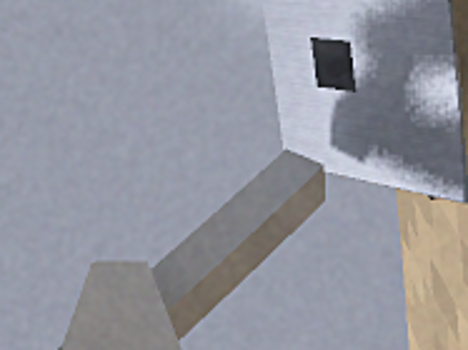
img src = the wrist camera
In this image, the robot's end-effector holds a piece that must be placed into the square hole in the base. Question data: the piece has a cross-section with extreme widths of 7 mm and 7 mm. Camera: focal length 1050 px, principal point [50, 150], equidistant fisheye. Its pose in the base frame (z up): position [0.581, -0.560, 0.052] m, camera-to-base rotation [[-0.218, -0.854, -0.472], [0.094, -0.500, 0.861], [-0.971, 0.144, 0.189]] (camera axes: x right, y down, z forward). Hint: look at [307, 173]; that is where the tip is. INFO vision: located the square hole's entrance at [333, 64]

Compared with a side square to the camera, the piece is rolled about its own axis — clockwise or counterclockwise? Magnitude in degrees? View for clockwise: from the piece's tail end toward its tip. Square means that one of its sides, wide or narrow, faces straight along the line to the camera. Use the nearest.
Counterclockwise, 35.7°

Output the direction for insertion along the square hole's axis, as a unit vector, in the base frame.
[-0.12, 0.67, -0.74]

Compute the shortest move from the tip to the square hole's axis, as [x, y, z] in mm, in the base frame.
[14.5, 2.6, -0.1]

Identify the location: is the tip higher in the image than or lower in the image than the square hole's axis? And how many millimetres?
Lower, 13 mm

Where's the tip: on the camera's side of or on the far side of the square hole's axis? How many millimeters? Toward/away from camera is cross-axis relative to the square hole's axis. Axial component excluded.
Far side, 7 mm

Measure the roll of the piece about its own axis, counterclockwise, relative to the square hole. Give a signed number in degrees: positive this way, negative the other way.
-15.0

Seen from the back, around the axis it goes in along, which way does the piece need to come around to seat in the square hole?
Counterclockwise

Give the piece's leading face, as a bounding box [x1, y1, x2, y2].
[290, 150, 324, 195]

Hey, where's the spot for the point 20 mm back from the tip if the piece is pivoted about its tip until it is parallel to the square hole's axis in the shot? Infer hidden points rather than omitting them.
[213, 222]

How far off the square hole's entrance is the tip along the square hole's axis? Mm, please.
9 mm

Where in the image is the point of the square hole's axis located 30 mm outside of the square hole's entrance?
[190, 127]

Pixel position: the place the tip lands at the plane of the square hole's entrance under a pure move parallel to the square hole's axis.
[343, 154]

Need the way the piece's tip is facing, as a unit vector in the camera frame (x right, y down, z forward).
[0.71, -0.53, 0.47]
